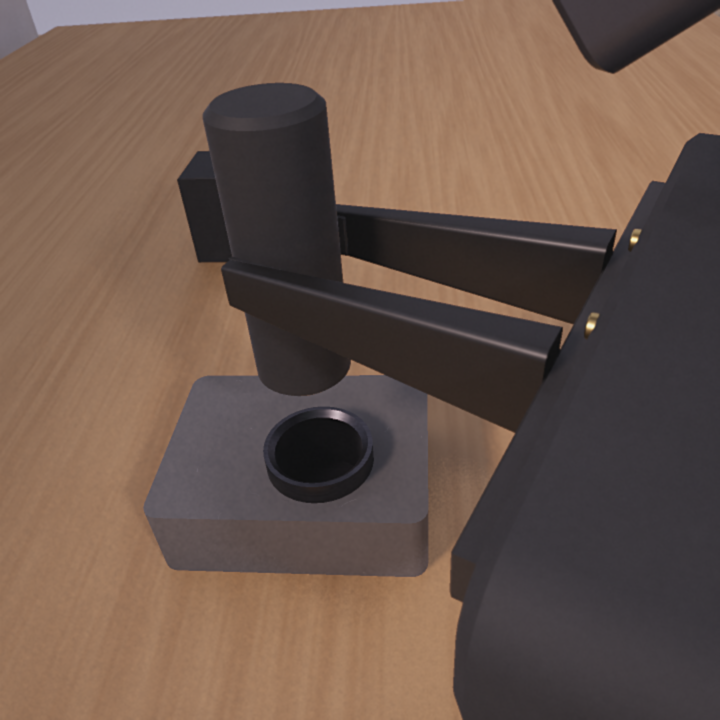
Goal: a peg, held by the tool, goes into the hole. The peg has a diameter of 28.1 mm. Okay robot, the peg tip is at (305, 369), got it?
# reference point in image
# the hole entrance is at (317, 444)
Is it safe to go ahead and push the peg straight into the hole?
Yes. It's lined up and straight, so push it straight in.
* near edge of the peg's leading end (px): (309, 395)
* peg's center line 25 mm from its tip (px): (294, 300)
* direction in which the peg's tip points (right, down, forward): [0.07, 0.77, 0.63]
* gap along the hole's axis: 33.2 mm
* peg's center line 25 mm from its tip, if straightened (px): (294, 300)
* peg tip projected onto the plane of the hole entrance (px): (316, 445)
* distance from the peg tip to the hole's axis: 0.6 mm
